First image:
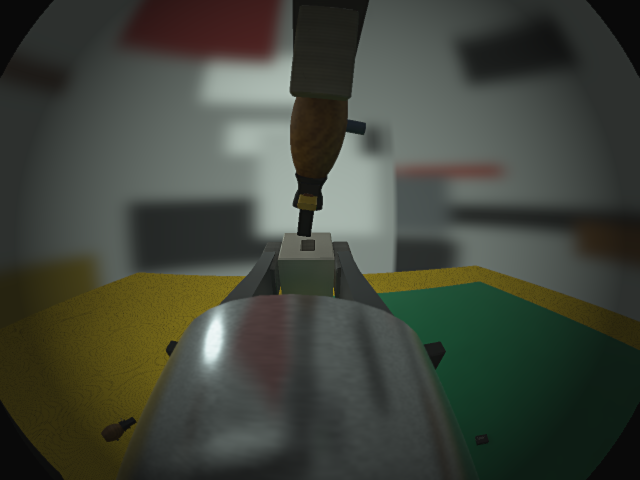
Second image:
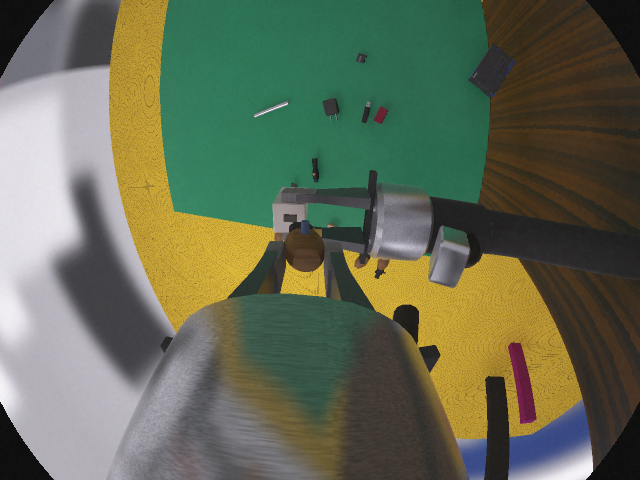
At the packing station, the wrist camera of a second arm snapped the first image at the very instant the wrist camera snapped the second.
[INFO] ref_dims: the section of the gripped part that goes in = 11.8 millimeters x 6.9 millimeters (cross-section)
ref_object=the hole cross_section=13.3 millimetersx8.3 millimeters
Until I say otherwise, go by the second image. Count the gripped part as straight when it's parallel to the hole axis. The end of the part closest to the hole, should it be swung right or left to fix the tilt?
It should be swung right.
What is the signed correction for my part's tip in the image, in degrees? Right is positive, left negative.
5°
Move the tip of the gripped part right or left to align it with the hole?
left
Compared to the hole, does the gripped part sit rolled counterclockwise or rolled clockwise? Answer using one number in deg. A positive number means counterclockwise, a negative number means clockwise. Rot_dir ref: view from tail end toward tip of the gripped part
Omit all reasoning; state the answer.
-2
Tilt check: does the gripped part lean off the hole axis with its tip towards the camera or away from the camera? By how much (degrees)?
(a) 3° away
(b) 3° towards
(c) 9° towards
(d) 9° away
d
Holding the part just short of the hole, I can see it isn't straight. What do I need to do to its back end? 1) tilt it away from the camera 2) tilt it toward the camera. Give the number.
1
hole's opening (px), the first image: (307, 245)
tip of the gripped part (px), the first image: (304, 230)
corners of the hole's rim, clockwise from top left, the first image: (301, 239), (314, 239), (314, 250), (300, 251)
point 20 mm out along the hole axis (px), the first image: (307, 213)
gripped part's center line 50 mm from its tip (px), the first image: (317, 132)
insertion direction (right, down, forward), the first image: [-0.01, 0.88, 0.48]
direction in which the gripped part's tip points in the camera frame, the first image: [-0.14, 0.81, 0.57]
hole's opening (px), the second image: (290, 218)
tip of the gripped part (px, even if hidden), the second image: (299, 225)
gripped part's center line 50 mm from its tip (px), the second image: (303, 246)
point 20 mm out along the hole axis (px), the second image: (287, 226)
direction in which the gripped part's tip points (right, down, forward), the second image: [-0.14, -0.35, 0.93]
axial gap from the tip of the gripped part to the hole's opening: 14 mm
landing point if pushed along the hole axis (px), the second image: (300, 219)
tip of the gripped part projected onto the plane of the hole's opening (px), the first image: (305, 254)
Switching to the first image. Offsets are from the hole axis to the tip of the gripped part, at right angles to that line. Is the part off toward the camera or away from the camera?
toward the camera
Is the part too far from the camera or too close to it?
Too close to the camera, by 10 mm.
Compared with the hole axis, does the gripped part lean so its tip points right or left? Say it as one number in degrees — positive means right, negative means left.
-7
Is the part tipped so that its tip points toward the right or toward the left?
Its tip points toward the left.
